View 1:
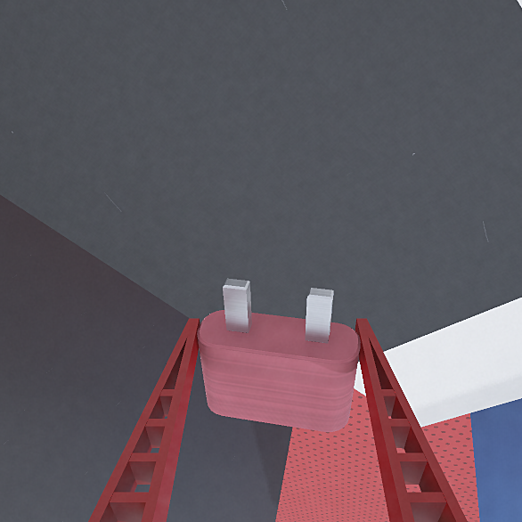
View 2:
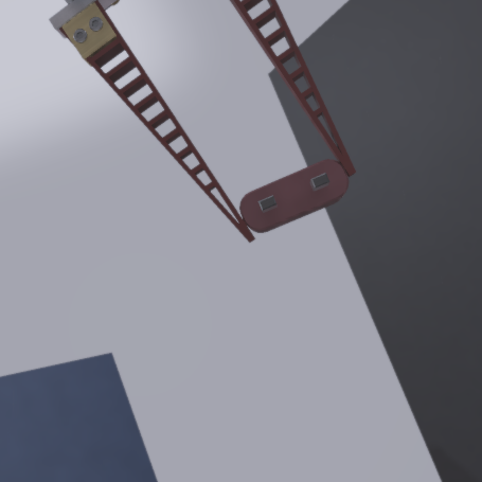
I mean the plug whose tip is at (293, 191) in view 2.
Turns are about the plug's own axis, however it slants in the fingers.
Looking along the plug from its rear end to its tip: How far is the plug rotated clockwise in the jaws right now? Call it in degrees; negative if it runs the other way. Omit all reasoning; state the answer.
-11

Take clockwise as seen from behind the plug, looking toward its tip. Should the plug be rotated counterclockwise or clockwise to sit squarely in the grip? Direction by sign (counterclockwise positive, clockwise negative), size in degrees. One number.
-11
